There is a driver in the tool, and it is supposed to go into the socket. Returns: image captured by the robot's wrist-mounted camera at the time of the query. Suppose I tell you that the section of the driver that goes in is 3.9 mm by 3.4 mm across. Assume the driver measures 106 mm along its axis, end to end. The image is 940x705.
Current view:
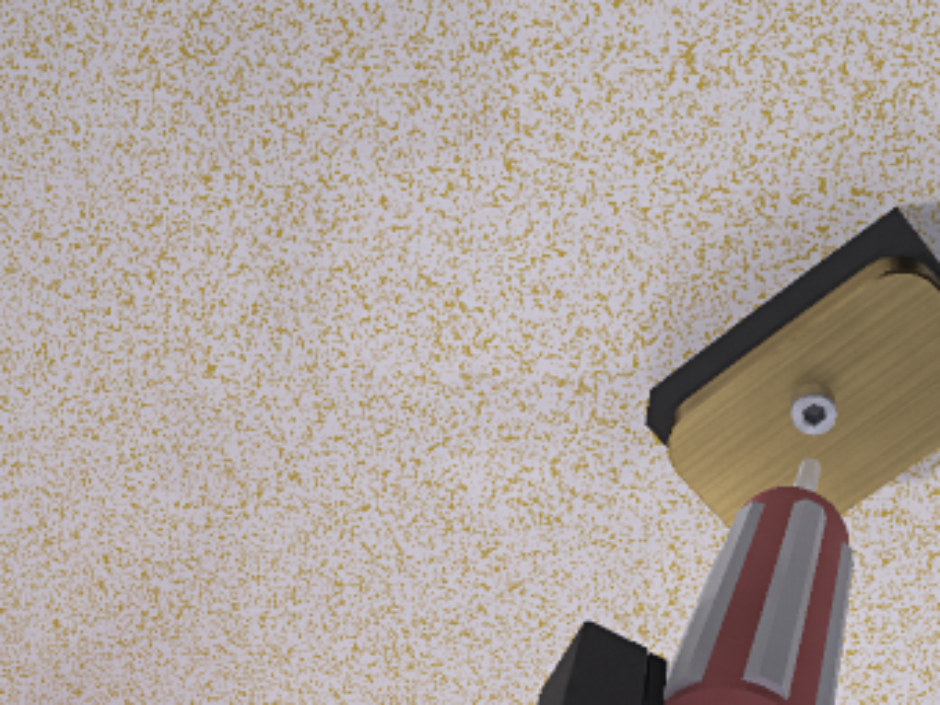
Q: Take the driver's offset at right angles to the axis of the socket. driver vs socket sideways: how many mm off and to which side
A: 1.9 mm, left

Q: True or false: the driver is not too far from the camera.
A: True

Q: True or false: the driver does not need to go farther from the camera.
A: False

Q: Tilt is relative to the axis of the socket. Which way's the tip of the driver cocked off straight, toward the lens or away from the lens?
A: Away

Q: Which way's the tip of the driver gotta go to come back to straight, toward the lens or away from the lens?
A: Toward

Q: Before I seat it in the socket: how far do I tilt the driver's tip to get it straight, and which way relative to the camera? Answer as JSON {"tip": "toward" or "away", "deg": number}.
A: {"tip": "toward", "deg": 10.6}

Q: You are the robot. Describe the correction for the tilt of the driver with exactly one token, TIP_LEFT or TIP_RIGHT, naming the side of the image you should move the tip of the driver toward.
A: TIP_LEFT

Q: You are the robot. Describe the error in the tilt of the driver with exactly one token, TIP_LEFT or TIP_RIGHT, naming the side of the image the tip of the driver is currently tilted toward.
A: TIP_RIGHT
